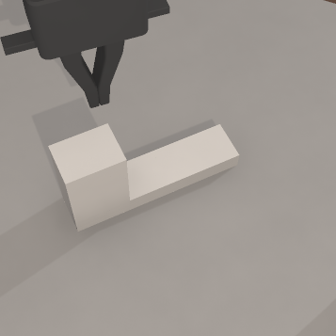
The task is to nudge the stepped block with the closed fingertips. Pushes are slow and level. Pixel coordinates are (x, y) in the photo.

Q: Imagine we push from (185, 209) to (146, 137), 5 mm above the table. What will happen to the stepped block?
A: It slides, and turns counterclockwise by about 50° (seen from above).
